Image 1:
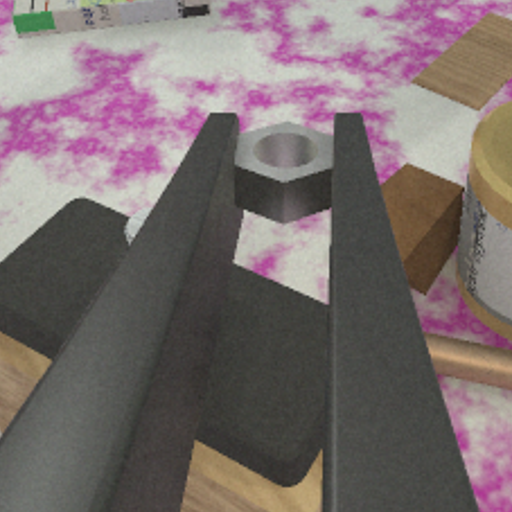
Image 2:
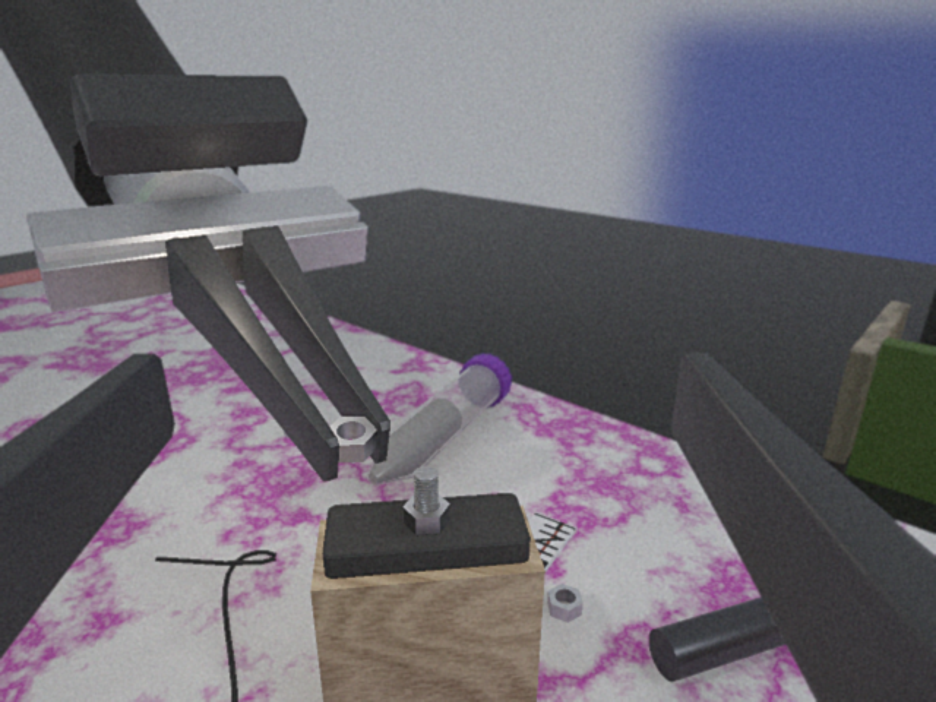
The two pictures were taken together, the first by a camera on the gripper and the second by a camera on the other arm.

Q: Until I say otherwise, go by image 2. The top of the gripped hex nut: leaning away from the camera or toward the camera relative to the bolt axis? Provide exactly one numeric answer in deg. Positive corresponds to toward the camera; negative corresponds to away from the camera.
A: 9

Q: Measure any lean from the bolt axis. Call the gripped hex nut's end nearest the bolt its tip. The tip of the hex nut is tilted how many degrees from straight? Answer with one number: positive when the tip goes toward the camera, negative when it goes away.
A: -9°

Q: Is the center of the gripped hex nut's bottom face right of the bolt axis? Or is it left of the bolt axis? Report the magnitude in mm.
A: 21.8 mm left

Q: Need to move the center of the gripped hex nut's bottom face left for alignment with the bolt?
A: no

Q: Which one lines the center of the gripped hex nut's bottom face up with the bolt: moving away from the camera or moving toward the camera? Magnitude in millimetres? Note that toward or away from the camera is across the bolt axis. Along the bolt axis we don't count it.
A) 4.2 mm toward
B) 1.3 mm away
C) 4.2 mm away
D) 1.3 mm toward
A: C

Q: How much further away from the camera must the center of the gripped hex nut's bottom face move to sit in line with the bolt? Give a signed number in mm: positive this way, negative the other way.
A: 4.2
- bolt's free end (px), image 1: (151, 223)
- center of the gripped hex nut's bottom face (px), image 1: (285, 192)
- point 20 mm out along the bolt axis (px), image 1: (129, 121)
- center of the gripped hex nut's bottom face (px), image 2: (351, 448)
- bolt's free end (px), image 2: (425, 472)
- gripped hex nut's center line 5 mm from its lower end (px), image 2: (351, 435)
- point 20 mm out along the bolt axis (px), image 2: (424, 416)
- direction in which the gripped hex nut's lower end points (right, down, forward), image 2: [-0.06, 0.85, 0.52]
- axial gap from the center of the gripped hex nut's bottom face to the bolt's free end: 12.9 mm
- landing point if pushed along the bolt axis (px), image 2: (354, 485)
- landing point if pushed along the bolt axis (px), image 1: (289, 256)

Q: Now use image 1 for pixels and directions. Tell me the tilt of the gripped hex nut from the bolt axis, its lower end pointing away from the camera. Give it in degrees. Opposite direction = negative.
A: -8

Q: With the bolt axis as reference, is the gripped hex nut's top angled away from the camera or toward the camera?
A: away

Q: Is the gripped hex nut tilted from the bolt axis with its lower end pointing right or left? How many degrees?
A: 4 degrees left

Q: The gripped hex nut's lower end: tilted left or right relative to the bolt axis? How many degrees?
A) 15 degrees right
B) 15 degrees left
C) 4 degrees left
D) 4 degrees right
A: C
